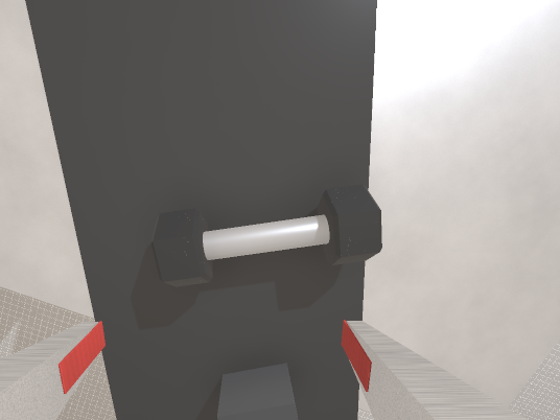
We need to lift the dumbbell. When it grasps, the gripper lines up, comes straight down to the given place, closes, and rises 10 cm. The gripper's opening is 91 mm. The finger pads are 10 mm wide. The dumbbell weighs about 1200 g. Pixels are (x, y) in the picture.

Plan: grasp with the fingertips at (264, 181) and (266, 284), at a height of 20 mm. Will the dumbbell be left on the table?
No.
